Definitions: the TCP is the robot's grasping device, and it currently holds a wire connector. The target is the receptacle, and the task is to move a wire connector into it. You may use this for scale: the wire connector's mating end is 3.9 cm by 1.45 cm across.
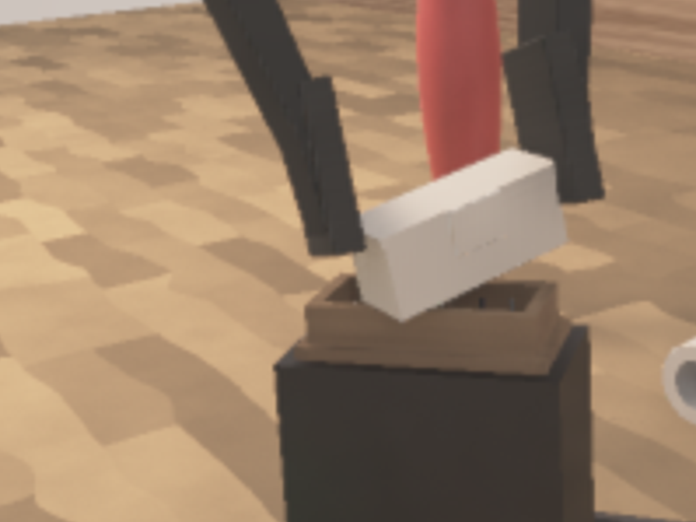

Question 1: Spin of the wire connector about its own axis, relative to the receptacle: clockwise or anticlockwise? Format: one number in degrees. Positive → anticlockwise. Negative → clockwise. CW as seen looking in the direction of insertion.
49
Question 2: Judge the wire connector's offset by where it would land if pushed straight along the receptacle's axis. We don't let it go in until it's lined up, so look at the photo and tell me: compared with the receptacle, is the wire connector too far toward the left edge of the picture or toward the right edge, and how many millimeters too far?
Toward the right edge, 6.9 mm
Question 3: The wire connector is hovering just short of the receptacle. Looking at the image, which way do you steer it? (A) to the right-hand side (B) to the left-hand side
B
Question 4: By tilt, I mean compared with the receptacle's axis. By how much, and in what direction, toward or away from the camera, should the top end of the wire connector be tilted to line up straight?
6° away from the camera
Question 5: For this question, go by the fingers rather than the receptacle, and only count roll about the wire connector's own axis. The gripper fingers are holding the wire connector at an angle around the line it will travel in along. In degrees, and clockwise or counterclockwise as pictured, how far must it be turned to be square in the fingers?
14 degrees, clockwise
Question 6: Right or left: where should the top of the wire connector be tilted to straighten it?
right
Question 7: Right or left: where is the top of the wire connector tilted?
left
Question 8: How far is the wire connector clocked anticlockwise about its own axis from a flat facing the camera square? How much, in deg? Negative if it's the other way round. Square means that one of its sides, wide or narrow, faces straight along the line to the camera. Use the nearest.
30
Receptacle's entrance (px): (432, 293)
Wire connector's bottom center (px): (466, 272)
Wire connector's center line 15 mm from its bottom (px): (451, 201)
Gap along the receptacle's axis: 3.9 mm
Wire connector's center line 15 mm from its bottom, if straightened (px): (463, 197)
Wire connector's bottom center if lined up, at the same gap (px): (431, 274)
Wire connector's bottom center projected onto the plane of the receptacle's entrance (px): (467, 291)
